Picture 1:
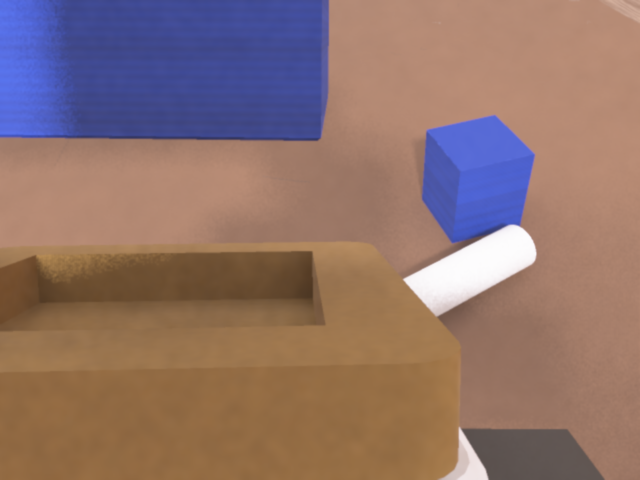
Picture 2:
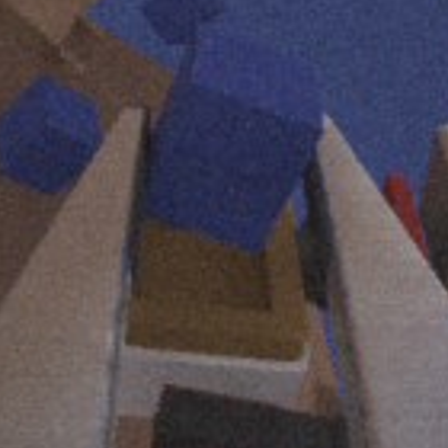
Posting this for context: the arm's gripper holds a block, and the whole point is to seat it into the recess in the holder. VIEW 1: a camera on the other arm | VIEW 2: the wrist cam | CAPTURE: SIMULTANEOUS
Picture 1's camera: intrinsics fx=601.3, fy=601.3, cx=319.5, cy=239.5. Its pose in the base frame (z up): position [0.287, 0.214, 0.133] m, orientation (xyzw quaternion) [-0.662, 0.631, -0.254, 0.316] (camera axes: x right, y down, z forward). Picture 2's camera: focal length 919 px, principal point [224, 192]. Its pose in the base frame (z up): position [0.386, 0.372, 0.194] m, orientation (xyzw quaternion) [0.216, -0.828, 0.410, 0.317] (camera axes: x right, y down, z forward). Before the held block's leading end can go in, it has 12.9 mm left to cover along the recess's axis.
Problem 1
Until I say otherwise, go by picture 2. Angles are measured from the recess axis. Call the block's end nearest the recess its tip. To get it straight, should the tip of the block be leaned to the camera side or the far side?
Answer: Lean it 2° to the far side.
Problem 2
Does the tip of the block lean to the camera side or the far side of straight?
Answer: It leans to the camera side, by 2°.
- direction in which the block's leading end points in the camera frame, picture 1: [-0.01, 0.94, 0.33]
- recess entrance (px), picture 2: [199, 257]
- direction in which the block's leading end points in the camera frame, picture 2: [-0.37, 0.76, 0.54]
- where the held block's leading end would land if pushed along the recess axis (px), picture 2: [190, 247]
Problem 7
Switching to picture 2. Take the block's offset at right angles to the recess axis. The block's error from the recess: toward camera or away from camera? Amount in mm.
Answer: Away from camera, 2.3 mm.
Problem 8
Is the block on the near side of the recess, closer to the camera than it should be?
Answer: No
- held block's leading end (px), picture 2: [200, 196]
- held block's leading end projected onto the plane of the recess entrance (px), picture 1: [178, 275]
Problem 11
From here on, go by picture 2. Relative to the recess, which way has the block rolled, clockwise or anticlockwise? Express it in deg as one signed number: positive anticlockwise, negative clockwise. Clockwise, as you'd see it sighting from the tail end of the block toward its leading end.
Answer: -4
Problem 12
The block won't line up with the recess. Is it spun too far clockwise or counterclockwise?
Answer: It's spun 4° too far clockwise.
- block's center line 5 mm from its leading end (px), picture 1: [167, 46]
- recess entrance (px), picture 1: [140, 280]
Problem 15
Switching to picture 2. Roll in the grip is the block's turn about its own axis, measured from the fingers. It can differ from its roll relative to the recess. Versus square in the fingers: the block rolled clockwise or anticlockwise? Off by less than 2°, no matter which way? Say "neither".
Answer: clockwise
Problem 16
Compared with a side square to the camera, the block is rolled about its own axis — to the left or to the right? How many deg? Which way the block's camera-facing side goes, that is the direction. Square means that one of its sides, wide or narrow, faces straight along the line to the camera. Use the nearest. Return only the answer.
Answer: right, 12°
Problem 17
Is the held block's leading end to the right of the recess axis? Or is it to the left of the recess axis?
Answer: left
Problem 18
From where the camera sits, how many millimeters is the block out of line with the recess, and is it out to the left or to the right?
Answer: 2.3 mm, to the left
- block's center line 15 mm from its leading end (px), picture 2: [229, 134]
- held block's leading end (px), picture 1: [172, 113]
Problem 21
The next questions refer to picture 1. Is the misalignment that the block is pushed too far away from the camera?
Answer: Yes
